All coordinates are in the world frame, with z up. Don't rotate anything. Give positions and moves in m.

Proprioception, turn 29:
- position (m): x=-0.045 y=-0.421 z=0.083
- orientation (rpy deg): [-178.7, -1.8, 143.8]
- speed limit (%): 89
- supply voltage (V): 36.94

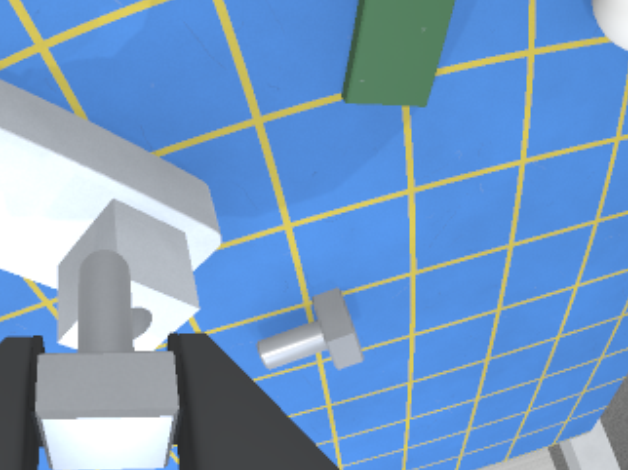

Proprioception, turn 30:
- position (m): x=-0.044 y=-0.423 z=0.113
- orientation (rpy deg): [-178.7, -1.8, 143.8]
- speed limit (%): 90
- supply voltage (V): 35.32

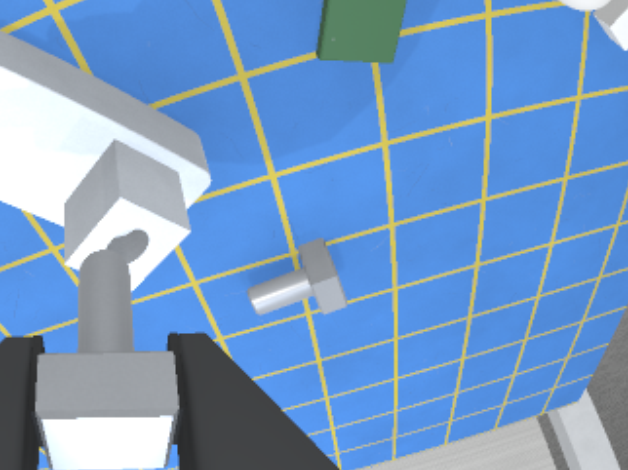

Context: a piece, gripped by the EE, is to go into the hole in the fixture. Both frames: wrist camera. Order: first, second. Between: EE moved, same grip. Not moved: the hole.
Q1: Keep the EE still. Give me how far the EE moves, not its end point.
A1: x=0.000 y=0.000 z=0.000
